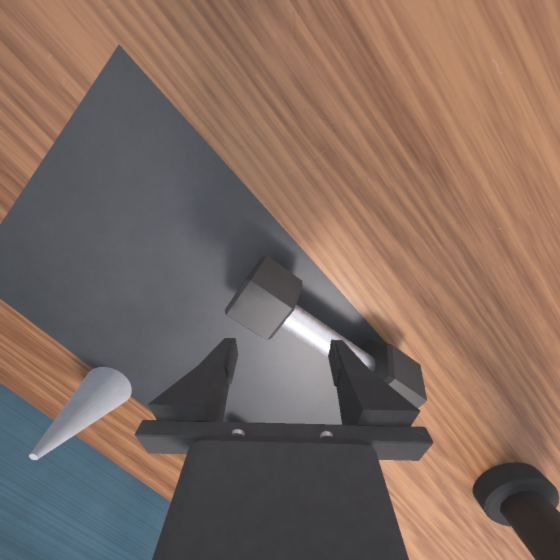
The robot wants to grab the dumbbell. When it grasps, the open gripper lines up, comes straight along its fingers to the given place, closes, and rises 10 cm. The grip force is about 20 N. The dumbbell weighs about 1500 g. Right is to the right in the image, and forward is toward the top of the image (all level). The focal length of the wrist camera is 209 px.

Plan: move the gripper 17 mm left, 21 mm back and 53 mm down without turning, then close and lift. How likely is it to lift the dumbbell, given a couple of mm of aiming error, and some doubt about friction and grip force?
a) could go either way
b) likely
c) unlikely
c

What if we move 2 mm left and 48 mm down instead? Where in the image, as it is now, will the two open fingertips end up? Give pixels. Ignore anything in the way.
(247, 313) and (315, 314)

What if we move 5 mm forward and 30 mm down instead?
(245, 317) and (321, 319)
